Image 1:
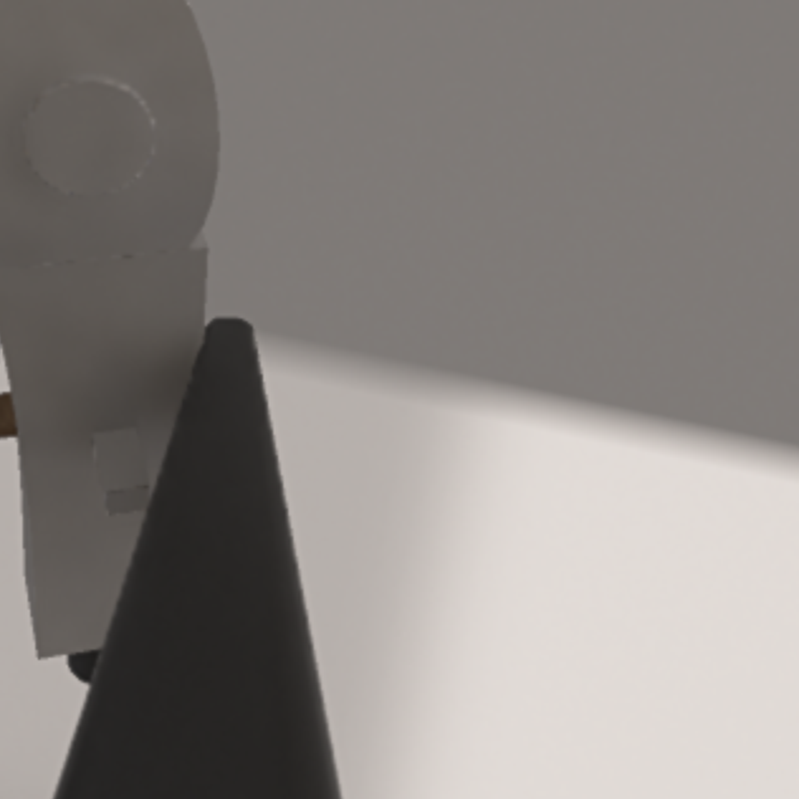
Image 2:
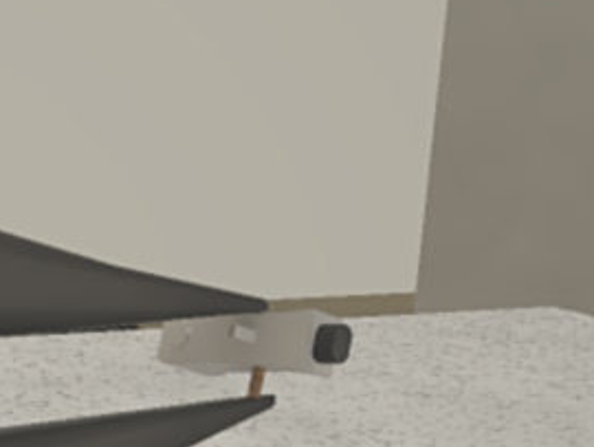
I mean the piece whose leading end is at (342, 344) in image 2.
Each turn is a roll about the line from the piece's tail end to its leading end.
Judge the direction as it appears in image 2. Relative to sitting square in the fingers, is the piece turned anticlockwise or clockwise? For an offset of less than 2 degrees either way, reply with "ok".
Clockwise
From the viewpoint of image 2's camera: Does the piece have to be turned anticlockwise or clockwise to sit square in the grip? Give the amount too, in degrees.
19 degrees anticlockwise
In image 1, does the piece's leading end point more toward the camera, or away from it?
Away
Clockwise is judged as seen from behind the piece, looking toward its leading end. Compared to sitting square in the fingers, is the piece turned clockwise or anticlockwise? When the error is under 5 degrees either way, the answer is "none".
Anticlockwise
